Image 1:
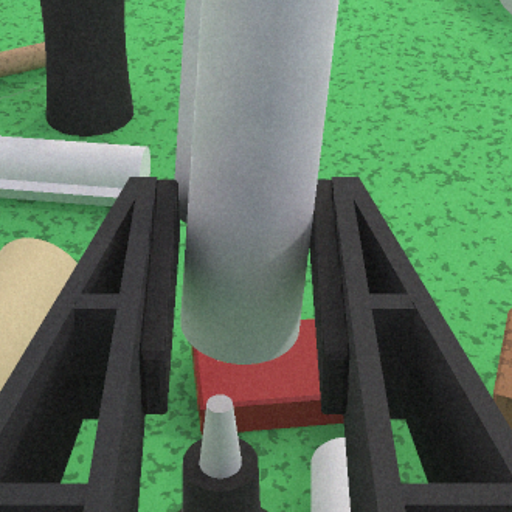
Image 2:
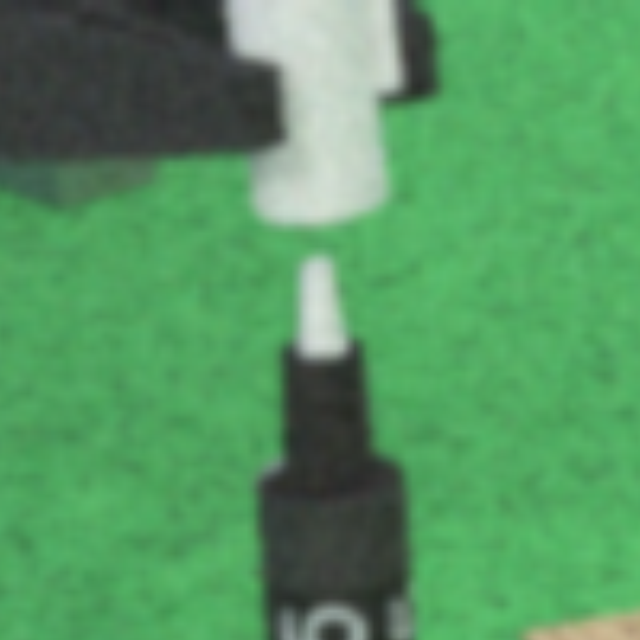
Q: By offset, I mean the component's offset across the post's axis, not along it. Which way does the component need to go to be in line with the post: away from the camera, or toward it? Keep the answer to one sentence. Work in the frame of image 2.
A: It needs to go away from the camera.

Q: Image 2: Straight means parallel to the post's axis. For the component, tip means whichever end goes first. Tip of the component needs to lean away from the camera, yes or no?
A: No

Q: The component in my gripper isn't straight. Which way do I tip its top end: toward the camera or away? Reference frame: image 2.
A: Away from the camera.

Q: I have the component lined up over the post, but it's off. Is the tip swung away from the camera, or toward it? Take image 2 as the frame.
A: Away from the camera.

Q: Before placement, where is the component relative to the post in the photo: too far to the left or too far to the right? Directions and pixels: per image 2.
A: It's too far to the right.

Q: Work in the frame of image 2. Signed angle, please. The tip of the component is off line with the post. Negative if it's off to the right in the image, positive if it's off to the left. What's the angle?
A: -4°

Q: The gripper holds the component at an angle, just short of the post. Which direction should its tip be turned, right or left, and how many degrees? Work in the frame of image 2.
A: Left, 4 degrees
